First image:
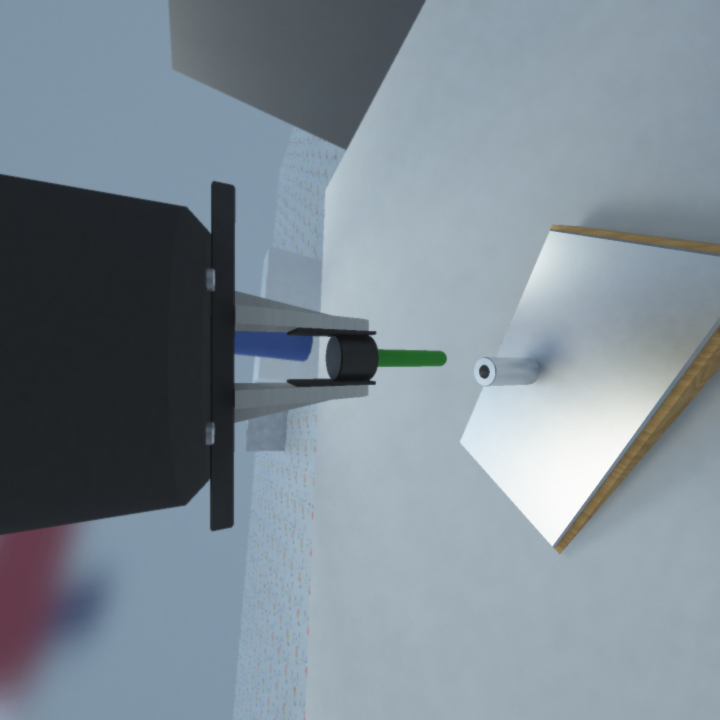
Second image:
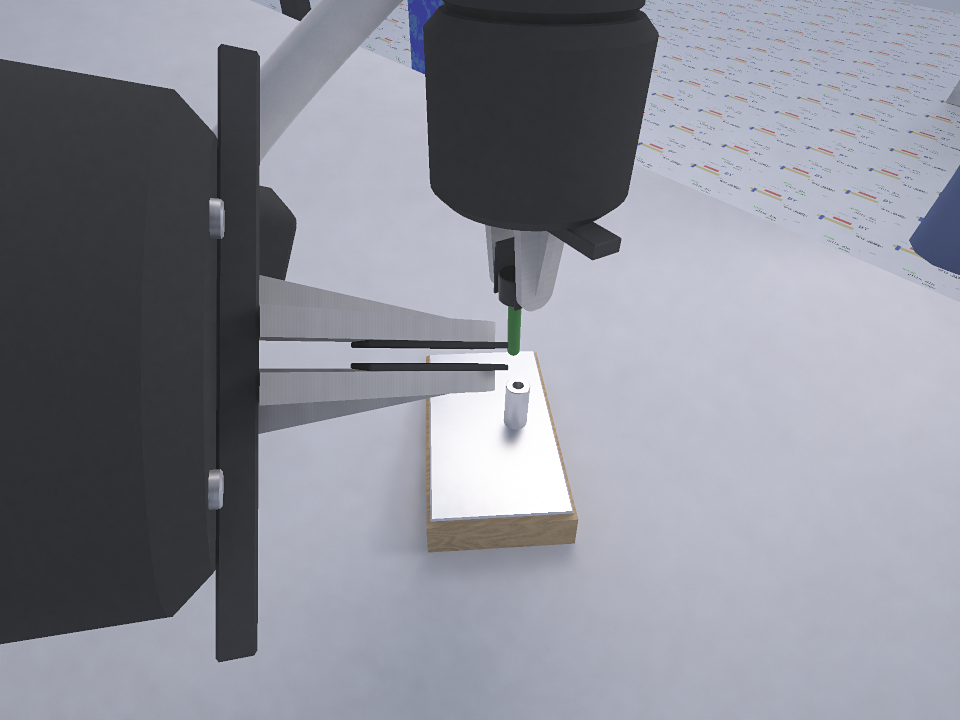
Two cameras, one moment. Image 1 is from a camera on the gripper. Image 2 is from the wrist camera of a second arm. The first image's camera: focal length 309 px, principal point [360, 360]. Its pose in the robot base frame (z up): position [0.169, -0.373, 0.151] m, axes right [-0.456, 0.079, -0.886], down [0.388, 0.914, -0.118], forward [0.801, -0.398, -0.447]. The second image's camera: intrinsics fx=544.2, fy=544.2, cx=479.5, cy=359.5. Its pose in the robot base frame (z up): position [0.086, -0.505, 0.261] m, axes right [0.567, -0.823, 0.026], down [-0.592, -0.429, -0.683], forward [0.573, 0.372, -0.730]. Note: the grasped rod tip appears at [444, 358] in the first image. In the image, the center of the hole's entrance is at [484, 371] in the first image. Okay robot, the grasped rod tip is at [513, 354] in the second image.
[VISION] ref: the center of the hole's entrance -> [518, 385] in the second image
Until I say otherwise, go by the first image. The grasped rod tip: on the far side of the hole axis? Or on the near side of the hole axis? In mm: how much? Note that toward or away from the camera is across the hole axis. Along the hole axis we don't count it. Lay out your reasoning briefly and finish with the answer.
The first image: leading end at [444, 358], hole at [484, 371]
The second image: leading end at [513, 354], hole at [518, 385]
Let g be the gap along the axis, d the offset away from the first image's camera, and s the offset downward in the first image
s ≈ -5.5 mm
In the first image it looks 13.9 mm out along the axis: 0.7 g + 0.71 d + 0.02 s = 13.9
In the second image it looks -3.6 mm across the axis (right is positive): 0.77 d - 0.64 s = -3.6
Solving: g = 29.4 mm, d = -9.2 mm
Answer: Near side, 9.2 mm

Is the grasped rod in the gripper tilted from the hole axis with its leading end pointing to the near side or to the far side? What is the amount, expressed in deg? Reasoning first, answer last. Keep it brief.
Leading end at [444, 358]
30 mm back along its center line: [376, 358]
If it were straight, that would be at [374, 358]
The difference has a component of 1.5 px to the near side
At about 1.28 px/mm, that's 1.5 / 1.28 = 1.2 mm
Its back end leans asin(1.2 / 30) = 2° that way, so its leading end points to the far side
Answer: Far side, 2°
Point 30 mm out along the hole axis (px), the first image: [428, 372]
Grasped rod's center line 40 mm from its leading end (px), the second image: [515, 284]
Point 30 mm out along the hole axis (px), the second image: [521, 340]
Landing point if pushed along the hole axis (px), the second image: [510, 397]
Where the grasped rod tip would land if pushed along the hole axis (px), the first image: [500, 359]

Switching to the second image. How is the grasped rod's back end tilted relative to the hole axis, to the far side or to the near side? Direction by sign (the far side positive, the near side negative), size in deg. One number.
-1

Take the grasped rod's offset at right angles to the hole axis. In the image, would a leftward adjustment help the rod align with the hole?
No

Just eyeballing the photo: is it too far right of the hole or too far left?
It's too far left.
